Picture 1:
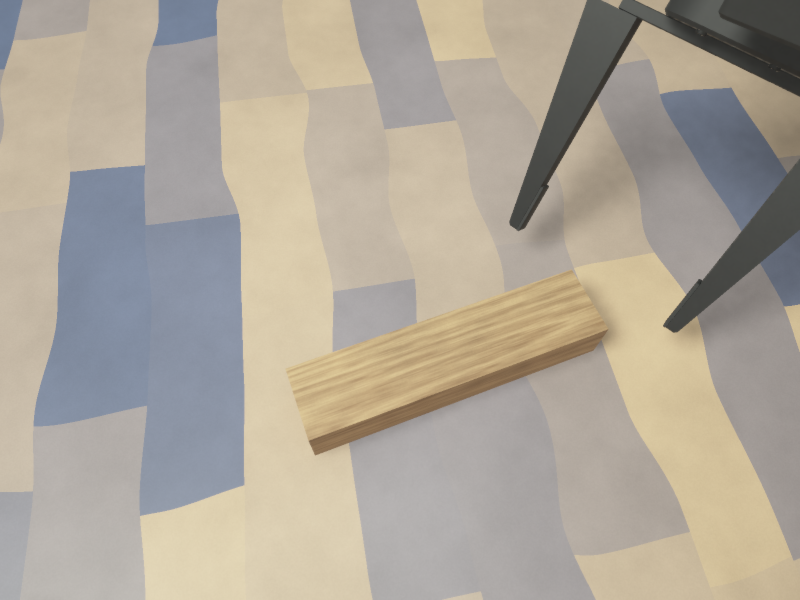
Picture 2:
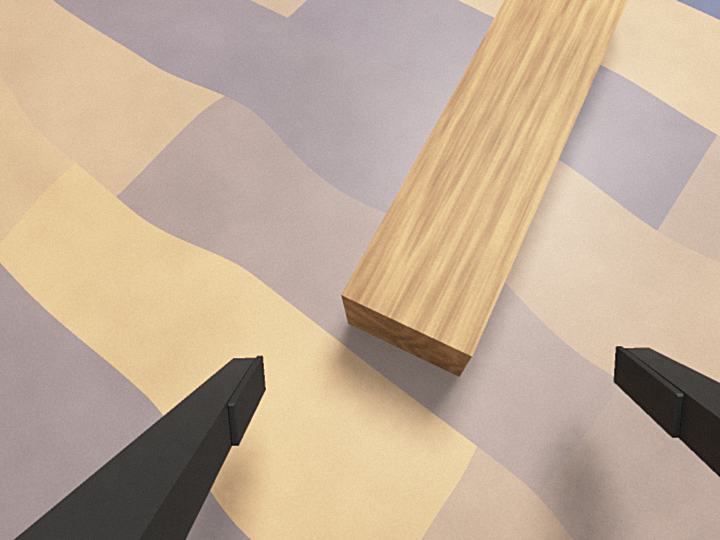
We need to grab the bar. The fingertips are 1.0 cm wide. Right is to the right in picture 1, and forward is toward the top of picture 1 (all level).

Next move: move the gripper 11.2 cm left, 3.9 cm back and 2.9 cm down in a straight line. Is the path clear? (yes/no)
no
